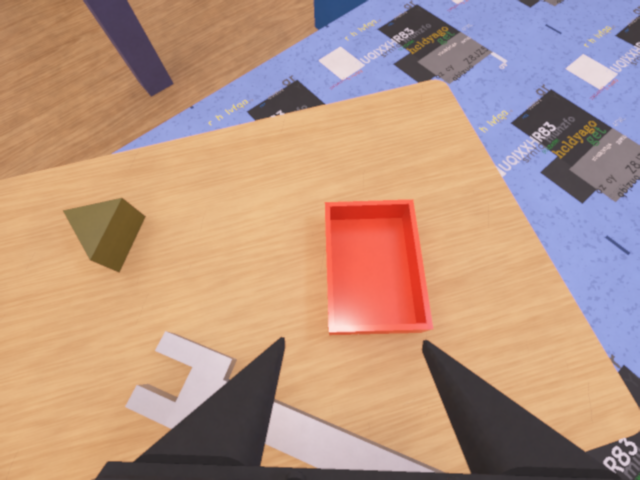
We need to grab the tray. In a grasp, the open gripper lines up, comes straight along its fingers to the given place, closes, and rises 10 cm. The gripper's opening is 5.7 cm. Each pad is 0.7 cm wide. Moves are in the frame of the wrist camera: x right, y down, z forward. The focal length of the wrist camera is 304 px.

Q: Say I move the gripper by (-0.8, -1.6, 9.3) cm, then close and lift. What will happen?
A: The fingers miss it, and close on air.

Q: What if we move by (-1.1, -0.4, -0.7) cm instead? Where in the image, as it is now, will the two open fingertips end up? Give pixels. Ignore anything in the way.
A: (255, 339) and (400, 342)

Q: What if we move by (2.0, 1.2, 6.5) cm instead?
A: (328, 326) and (418, 328)

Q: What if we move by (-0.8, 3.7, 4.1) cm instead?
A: (278, 384) and (382, 386)
